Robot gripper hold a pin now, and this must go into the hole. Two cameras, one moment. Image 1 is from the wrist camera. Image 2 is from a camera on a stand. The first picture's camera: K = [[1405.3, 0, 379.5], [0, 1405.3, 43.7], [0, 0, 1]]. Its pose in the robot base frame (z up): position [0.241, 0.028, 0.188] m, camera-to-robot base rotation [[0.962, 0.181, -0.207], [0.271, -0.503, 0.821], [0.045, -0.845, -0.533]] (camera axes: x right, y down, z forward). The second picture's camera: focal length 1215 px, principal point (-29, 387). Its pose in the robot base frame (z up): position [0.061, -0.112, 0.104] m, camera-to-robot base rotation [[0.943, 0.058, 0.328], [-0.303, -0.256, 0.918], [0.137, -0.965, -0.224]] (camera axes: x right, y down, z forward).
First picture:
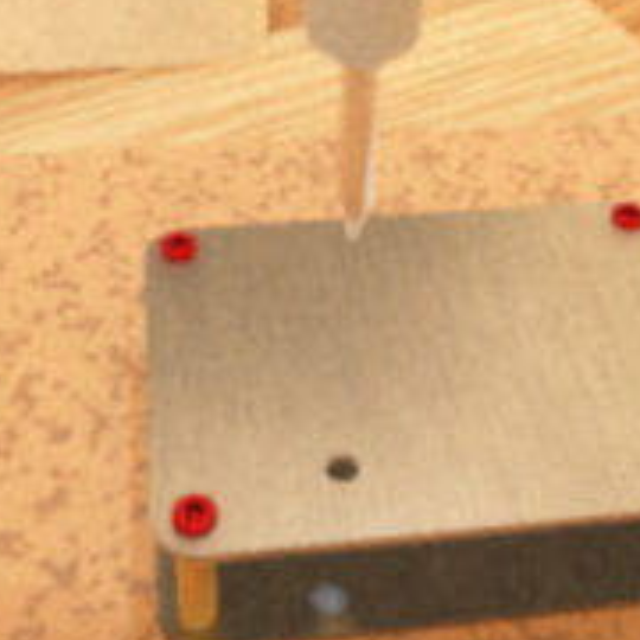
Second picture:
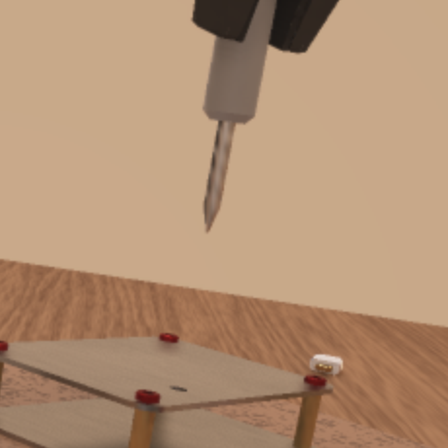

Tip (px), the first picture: (353, 238)
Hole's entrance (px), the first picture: (342, 468)
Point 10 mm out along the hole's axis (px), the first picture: (345, 415)
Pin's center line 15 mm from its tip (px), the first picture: (357, 133)
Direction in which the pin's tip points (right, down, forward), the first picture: [-0.04, 0.85, 0.53]
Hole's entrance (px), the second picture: (178, 388)
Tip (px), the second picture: (207, 232)
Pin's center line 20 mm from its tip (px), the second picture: (222, 148)
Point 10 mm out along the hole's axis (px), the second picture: (185, 349)
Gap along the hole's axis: 39.2 mm
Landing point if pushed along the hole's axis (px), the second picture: (178, 388)
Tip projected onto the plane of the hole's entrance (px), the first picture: (342, 468)
